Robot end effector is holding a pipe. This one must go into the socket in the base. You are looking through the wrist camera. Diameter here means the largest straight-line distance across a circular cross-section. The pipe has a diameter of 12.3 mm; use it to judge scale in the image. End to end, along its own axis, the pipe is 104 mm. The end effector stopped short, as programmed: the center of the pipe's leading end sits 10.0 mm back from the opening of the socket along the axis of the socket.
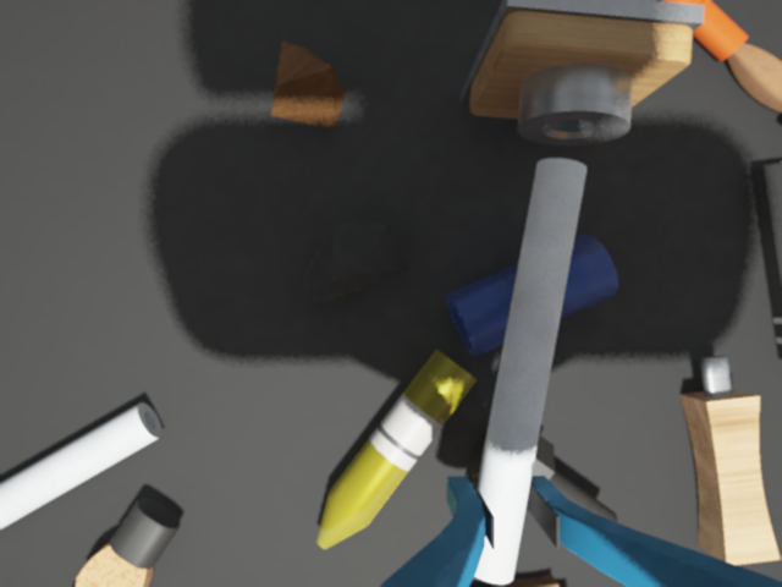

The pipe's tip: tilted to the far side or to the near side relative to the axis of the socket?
far side
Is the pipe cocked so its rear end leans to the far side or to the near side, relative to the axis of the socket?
near side
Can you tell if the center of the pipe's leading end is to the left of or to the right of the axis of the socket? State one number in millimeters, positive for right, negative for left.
-1.9
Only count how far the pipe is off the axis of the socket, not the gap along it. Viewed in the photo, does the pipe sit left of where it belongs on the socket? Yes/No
Yes
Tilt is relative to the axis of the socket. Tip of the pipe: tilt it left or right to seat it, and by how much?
Left by 6°
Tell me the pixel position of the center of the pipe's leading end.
(561, 166)
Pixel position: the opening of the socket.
(572, 129)
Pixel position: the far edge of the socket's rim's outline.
(571, 137)
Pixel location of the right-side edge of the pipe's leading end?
(586, 168)
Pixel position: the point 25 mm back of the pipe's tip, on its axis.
(544, 261)
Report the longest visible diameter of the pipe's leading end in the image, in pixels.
49
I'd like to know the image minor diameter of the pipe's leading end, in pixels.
15
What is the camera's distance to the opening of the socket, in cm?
15.8 cm
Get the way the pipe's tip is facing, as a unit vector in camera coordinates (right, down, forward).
[0.20, -0.98, 0.06]
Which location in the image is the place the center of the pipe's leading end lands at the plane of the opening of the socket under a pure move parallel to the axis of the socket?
(564, 128)
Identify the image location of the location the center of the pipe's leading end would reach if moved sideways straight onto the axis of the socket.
(569, 167)
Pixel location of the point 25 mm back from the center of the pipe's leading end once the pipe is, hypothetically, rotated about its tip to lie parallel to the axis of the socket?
(554, 262)
